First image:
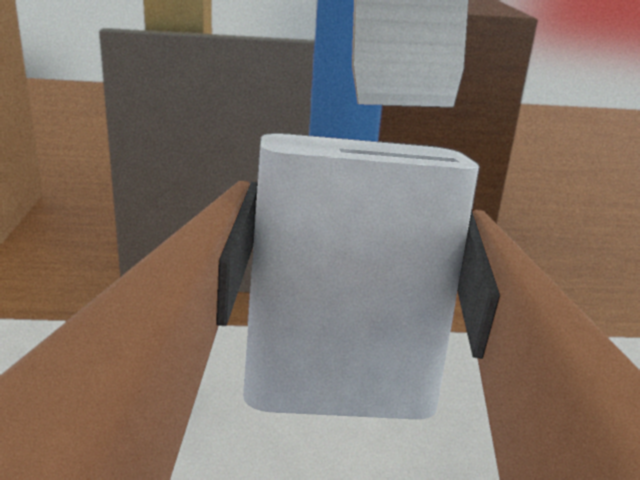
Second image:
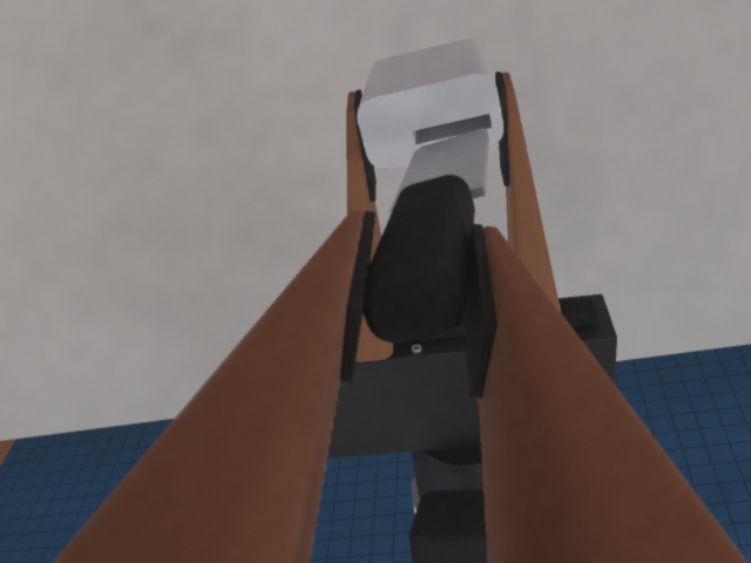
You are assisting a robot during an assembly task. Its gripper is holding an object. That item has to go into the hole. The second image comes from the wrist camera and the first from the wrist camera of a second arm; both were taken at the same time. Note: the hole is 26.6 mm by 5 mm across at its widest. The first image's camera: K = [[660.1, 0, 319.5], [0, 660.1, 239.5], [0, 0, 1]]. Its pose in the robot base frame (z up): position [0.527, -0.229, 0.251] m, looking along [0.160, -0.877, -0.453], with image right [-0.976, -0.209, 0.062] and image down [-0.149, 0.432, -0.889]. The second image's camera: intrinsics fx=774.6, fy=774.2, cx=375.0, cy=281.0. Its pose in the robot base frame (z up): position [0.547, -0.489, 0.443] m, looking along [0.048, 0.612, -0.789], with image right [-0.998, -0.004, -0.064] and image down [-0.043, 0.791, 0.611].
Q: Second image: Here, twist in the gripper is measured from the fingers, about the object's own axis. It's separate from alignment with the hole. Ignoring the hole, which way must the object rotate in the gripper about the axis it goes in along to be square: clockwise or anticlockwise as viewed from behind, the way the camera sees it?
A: clockwise
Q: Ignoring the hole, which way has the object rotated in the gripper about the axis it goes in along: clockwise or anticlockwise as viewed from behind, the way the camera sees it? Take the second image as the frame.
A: anticlockwise
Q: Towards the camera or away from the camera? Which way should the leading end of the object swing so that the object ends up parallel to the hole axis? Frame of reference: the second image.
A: towards
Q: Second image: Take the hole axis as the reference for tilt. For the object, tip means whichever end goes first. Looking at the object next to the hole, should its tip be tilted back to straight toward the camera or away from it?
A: Its tip should be tilted back toward the camera.
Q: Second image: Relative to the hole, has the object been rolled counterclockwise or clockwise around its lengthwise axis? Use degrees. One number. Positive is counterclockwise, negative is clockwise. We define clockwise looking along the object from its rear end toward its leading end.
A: 4.8
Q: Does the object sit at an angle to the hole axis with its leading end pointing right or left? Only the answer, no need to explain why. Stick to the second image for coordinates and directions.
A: right
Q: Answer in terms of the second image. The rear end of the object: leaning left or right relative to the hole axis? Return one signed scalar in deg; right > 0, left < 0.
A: -4.3
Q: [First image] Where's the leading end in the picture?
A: (405, 105)
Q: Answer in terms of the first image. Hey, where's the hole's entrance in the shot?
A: (399, 155)
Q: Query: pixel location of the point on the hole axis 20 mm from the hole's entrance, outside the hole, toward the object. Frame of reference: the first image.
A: (411, 62)
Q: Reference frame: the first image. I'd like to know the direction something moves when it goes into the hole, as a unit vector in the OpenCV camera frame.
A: [-0.10, 0.95, 0.30]
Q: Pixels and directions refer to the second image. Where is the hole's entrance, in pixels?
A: (452, 129)
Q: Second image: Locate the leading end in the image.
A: (452, 139)
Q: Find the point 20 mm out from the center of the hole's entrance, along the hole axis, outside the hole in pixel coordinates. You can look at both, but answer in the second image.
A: (453, 148)
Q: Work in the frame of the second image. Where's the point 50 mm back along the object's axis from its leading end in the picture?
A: (442, 180)
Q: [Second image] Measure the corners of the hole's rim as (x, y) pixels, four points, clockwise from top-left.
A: (412, 131), (489, 113), (492, 127), (415, 144)
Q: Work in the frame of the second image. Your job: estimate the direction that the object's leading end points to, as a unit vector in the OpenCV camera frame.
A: [0.15, -0.39, 0.91]
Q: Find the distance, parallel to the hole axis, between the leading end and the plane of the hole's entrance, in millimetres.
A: 11 mm
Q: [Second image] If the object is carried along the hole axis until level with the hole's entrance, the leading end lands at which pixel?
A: (452, 129)
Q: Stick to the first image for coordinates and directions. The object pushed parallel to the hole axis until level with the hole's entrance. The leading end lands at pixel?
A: (399, 155)
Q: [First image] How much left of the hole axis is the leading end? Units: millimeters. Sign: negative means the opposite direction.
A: 0
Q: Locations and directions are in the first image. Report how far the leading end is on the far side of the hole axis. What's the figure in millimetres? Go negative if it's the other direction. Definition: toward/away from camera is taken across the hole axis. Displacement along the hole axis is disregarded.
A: 0
